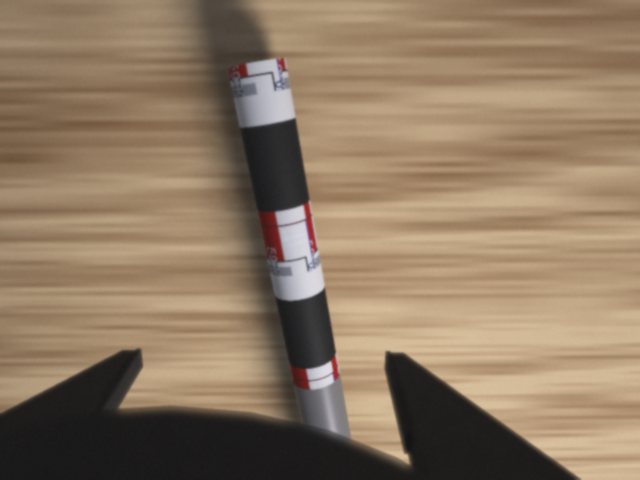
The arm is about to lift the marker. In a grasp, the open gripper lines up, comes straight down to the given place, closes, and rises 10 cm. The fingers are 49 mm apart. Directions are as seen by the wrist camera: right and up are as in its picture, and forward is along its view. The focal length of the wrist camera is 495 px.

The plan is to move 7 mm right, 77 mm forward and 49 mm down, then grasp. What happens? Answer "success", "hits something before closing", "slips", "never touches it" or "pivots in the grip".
success

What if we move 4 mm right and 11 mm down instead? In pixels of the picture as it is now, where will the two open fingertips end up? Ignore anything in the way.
(162, 411) and (404, 412)

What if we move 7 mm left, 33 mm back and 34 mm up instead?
(2, 163) and (363, 168)
